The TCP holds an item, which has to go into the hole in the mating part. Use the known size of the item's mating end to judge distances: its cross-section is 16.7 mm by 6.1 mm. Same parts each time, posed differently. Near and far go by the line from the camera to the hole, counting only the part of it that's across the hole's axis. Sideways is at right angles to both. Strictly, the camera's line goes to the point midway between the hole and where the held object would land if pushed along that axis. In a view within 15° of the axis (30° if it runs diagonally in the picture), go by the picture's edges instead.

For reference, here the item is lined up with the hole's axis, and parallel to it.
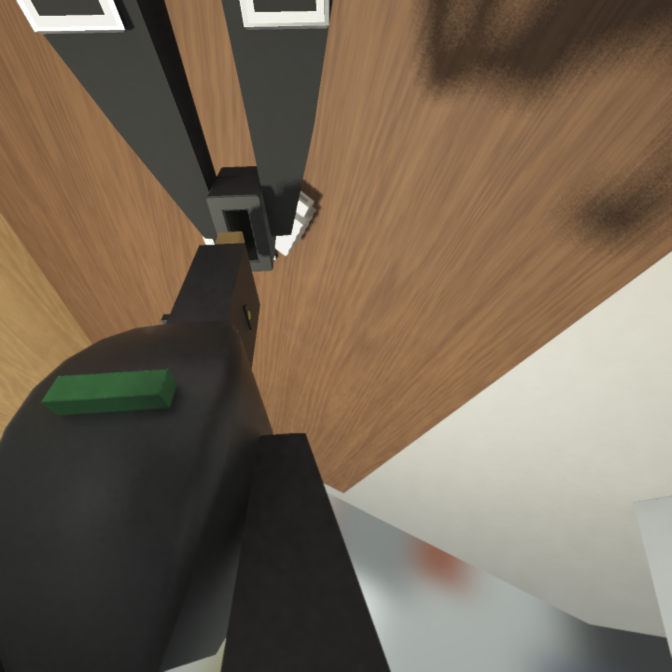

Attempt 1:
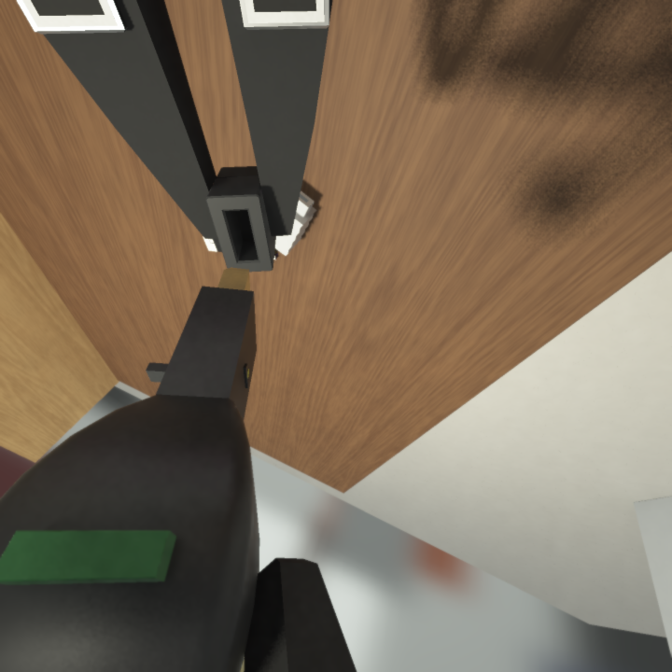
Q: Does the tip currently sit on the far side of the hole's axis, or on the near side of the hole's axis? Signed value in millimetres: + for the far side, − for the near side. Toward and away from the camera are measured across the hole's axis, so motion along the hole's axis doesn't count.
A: 2

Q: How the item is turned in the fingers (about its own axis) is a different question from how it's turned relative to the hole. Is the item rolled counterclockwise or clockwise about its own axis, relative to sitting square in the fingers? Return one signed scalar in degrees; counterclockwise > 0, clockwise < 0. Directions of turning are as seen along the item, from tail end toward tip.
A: 29

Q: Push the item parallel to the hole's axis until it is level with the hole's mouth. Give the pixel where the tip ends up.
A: (250, 245)

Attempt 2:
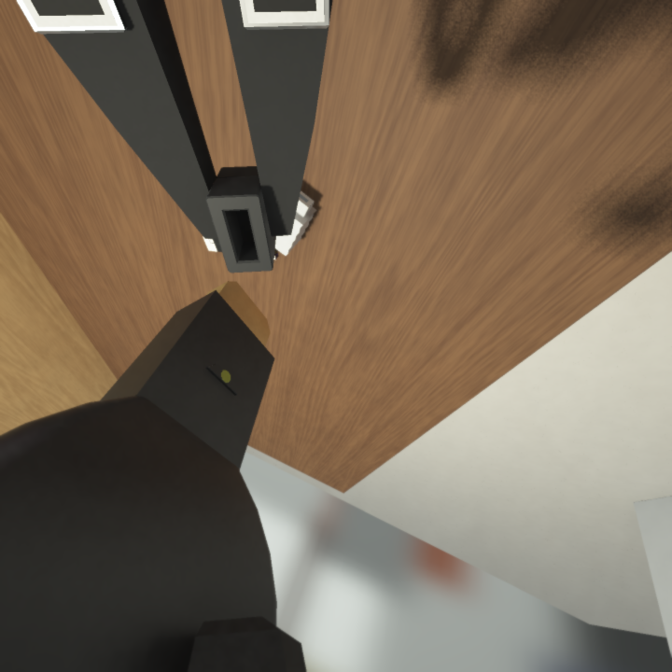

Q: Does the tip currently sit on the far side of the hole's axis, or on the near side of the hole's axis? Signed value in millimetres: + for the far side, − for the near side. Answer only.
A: 1

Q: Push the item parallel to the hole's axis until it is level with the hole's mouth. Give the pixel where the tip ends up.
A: (256, 243)

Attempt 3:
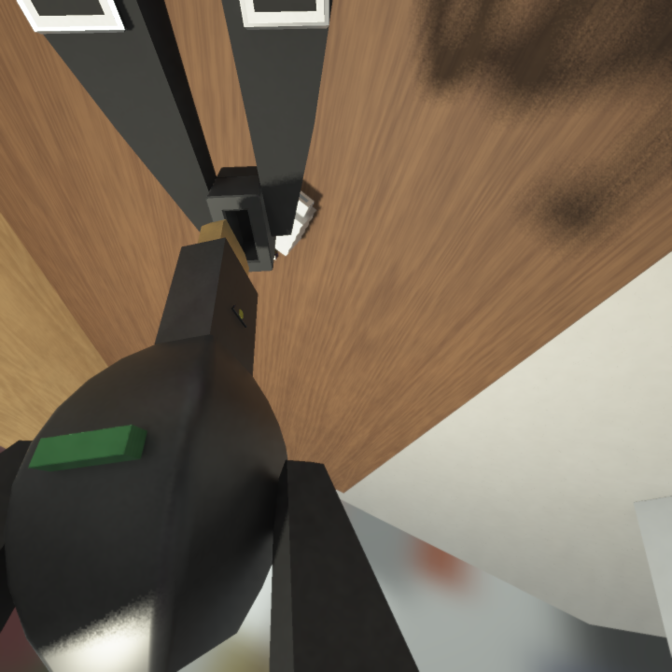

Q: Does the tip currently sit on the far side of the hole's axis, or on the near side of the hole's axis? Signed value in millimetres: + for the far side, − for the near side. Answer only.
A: -3

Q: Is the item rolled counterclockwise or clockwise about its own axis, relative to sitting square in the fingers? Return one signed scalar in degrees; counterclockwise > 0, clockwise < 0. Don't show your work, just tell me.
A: 30

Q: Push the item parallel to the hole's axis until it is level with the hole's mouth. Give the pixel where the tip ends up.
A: (232, 225)

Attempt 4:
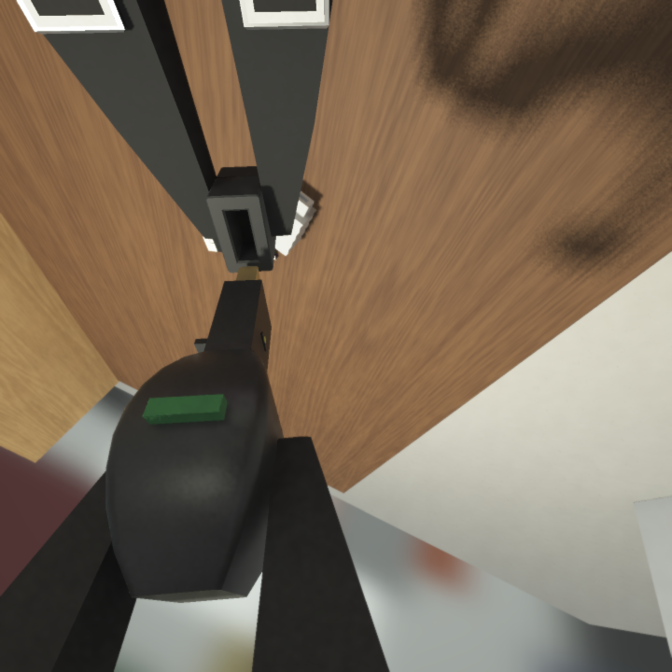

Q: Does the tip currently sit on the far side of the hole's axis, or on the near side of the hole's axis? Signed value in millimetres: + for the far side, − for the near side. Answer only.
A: 15

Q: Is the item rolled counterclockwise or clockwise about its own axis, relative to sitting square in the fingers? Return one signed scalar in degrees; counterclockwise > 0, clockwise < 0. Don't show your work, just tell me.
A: -4

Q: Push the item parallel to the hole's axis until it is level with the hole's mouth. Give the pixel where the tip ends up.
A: (254, 279)

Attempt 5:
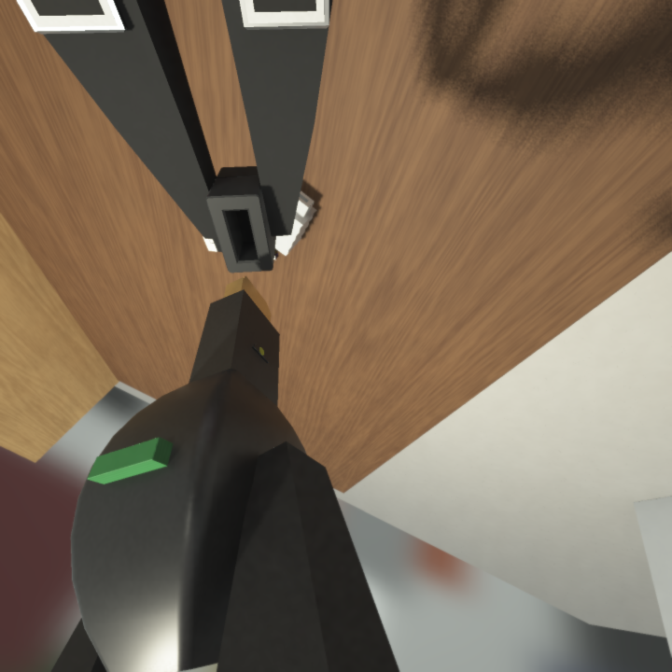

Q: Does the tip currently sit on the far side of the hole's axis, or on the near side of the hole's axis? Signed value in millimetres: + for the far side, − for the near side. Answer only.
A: 14

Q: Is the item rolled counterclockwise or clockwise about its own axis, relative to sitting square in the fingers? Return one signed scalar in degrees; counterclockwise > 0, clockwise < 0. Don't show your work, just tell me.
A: -13

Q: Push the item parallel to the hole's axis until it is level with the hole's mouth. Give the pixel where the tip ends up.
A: (253, 276)
